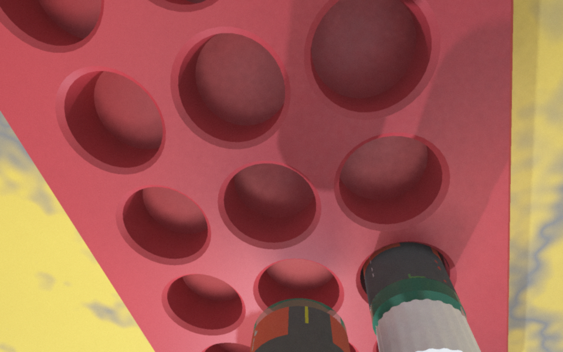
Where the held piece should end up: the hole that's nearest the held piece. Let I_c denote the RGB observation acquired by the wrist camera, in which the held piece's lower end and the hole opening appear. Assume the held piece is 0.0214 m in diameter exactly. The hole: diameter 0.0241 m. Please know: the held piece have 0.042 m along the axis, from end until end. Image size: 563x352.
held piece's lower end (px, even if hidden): (299, 329)
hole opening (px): (298, 294)
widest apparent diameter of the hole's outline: 82 px
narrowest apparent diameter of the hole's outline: 60 px
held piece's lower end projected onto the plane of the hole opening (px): (302, 274)
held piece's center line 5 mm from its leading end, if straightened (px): (298, 348)
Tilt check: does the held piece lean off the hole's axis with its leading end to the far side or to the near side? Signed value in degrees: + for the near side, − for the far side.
-7
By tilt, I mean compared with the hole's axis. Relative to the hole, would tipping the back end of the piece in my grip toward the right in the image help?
No
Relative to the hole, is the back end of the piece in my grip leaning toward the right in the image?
Yes
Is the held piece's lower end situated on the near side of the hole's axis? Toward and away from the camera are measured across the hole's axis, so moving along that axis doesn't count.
yes
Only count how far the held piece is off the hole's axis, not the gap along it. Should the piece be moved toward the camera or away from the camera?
away from the camera
